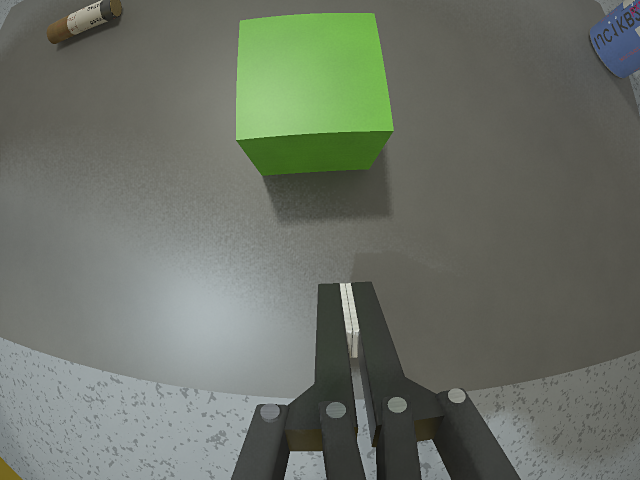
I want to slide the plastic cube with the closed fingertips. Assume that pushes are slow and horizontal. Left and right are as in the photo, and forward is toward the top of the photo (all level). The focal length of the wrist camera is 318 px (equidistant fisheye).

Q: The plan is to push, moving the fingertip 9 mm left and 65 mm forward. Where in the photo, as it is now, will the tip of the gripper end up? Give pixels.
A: [320, 129]

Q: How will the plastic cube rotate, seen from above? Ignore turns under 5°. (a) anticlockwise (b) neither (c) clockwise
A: b

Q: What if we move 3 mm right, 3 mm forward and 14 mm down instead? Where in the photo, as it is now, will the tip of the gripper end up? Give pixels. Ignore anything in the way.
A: [348, 283]
